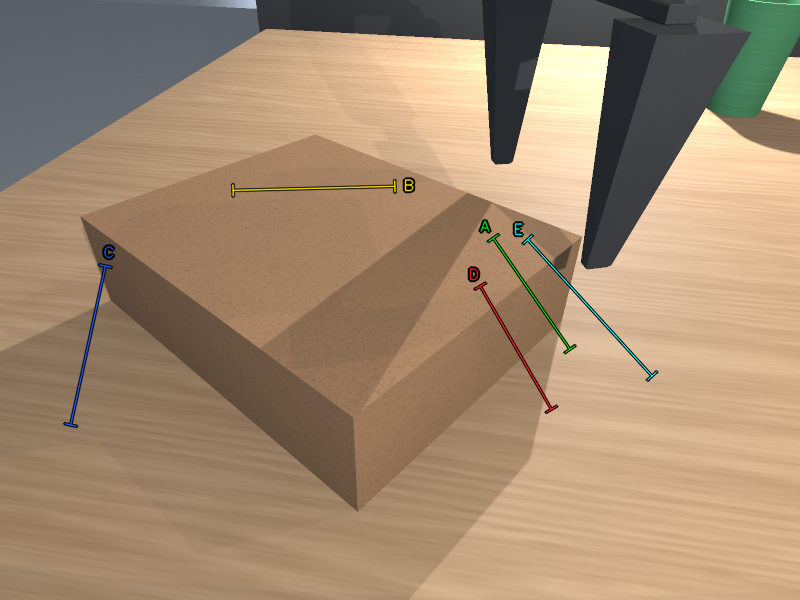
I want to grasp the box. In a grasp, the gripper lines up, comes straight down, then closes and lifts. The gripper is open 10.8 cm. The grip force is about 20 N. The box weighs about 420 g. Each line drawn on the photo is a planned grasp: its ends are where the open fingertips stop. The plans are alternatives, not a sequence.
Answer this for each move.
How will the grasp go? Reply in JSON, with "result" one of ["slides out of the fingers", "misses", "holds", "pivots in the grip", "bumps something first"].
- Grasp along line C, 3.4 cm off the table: {"result": "bumps something first"}
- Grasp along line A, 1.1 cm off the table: {"result": "slides out of the fingers"}
